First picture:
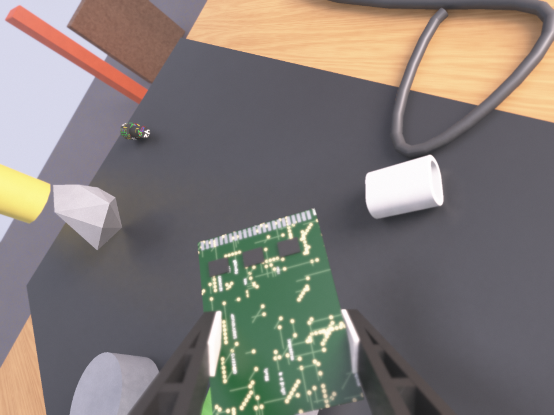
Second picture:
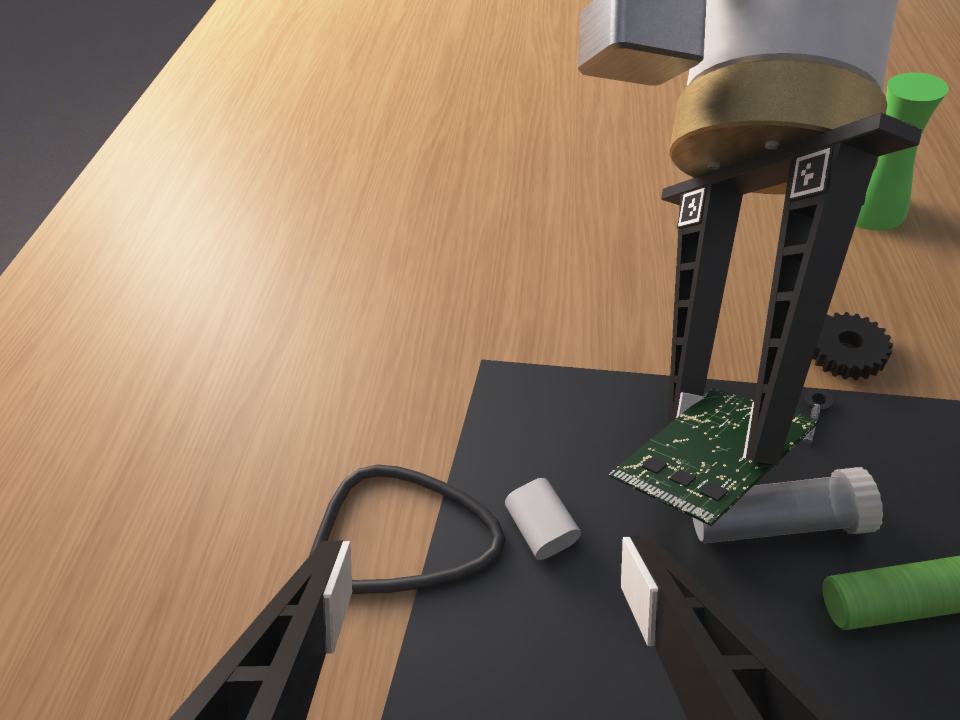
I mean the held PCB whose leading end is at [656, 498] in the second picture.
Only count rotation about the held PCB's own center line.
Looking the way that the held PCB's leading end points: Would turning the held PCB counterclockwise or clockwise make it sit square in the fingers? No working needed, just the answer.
clockwise
